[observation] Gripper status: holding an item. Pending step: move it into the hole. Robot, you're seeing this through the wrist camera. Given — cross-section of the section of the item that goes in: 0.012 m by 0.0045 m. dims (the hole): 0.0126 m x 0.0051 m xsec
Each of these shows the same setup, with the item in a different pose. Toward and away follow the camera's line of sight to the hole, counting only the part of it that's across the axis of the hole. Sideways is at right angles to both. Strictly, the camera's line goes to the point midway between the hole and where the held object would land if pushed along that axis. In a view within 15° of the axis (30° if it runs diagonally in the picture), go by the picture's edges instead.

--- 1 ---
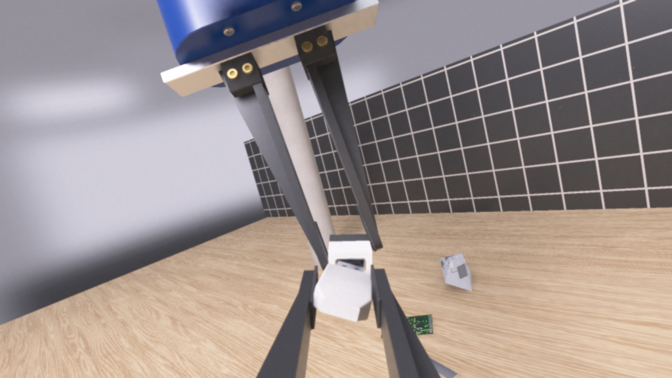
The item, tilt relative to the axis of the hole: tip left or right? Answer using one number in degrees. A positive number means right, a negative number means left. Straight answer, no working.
+5
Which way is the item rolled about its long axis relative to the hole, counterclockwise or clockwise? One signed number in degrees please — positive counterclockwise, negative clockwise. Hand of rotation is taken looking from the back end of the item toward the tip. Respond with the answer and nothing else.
-14
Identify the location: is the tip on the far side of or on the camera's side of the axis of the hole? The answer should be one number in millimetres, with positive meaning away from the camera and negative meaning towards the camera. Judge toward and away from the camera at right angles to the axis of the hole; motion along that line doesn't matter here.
0
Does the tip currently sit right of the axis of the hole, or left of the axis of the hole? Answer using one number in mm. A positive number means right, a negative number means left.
0
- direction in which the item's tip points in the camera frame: [0.12, -0.03, 0.99]

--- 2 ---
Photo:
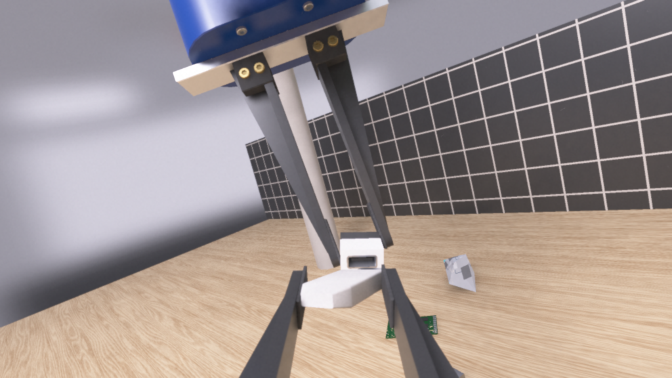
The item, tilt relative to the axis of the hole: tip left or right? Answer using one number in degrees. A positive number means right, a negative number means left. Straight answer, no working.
+25
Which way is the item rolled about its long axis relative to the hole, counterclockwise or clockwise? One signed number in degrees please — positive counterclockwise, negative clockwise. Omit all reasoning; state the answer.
+7
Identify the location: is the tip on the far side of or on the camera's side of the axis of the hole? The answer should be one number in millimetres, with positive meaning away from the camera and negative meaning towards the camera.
+2
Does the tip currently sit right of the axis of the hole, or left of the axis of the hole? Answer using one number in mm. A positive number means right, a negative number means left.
+4
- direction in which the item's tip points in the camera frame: [0.49, 0.04, 0.87]

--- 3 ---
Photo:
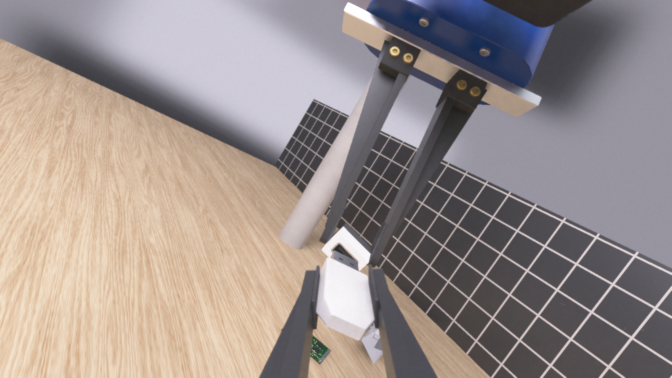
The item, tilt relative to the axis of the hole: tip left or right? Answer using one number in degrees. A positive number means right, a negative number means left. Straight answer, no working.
-11
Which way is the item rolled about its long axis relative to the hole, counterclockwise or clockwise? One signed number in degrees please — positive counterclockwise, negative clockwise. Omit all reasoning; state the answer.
+16
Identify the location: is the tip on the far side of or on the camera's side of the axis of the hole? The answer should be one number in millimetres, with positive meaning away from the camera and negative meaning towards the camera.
-3
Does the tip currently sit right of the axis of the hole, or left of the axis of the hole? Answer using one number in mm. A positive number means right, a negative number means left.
0
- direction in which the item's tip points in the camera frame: [0.02, -0.24, 0.97]

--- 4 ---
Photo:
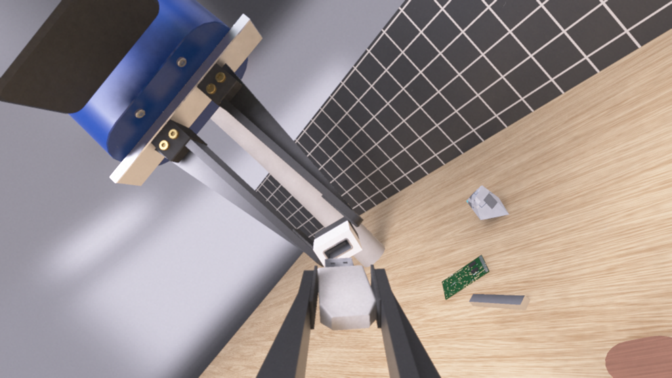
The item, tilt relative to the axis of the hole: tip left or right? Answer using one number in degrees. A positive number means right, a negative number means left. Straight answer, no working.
-3
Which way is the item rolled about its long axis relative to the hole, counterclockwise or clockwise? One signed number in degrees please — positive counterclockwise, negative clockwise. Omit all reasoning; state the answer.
-29
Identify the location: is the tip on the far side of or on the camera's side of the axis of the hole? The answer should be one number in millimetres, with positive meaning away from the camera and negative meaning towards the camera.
+2
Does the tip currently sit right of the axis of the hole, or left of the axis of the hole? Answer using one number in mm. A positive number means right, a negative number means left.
0
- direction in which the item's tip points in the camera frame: [-0.07, -0.18, 0.98]
